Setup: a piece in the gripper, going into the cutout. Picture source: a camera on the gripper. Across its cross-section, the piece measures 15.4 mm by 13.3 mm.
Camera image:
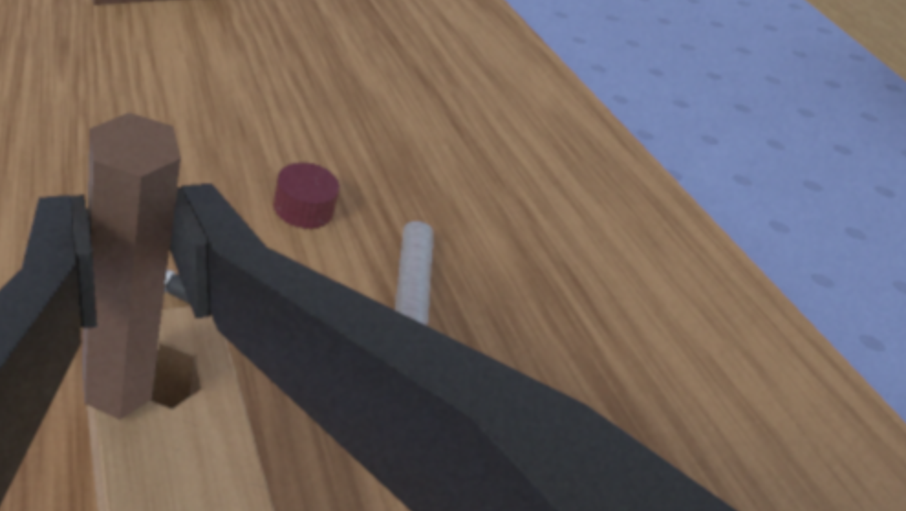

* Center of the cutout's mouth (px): x=165, y=373
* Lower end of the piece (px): x=116, y=384
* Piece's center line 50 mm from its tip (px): x=129, y=207
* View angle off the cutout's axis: 35°
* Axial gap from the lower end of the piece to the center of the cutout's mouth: 0.16 cm
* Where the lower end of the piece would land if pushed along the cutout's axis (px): x=116, y=389
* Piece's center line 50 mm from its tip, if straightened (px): x=119, y=204

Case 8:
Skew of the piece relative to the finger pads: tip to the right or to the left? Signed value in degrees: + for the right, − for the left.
-4

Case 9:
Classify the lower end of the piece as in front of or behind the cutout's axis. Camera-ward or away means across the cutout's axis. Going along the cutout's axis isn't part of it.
In front

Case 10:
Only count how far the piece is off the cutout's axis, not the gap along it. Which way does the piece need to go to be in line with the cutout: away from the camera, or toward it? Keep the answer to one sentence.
It needs to go away from the camera.

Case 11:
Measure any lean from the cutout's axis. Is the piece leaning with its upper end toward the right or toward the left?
Its upper end is leaning toward the right.

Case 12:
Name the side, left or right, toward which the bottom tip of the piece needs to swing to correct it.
right

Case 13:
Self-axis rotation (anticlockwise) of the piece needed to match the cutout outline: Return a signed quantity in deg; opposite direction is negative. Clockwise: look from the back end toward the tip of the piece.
+1
